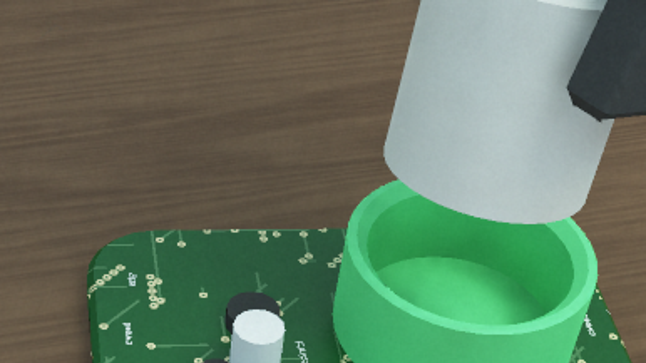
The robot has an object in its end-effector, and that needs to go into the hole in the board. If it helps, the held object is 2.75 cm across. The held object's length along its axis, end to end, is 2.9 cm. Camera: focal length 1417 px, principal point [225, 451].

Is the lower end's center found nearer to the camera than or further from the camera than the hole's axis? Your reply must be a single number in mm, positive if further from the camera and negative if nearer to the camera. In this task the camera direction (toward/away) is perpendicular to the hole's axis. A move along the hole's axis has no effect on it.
-1
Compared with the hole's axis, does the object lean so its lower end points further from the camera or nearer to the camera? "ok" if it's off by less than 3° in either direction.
nearer
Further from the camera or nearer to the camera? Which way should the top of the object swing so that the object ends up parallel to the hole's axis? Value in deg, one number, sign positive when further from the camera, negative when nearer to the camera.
-10
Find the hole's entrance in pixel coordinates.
[472, 246]
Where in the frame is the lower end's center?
[484, 171]
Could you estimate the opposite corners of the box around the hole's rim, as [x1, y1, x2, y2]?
[368, 183, 576, 316]
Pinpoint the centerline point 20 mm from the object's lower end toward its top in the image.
[528, 27]
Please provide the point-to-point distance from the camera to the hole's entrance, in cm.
20.5 cm
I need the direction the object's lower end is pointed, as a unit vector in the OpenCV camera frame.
[-0.16, 0.78, 0.61]
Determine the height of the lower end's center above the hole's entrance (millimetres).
14 mm
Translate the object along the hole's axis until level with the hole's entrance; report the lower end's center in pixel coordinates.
[463, 251]
